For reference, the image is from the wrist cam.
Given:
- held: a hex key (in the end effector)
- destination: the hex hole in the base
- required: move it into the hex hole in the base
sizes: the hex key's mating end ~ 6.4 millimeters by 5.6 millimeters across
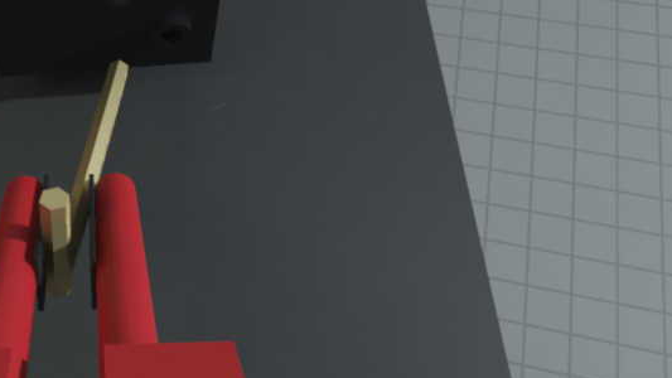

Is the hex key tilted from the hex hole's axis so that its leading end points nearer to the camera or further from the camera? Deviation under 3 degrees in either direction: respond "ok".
Further
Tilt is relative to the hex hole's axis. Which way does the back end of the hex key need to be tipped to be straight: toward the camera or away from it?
The back end needs to be tipped away from the camera.
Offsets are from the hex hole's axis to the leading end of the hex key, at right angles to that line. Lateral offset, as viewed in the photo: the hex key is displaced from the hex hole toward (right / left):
Left
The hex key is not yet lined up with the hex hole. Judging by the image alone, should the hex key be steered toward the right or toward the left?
Toward the right
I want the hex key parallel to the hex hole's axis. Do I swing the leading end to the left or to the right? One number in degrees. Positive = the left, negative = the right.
11
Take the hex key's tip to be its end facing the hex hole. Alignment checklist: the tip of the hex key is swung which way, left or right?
right
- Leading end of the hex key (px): (119, 67)
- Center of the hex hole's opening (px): (171, 36)
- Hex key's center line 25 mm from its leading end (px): (104, 119)
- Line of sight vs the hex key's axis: 38 degrees
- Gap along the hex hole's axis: 9.3 mm
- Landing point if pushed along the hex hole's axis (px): (118, 43)
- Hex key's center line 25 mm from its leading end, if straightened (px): (122, 137)
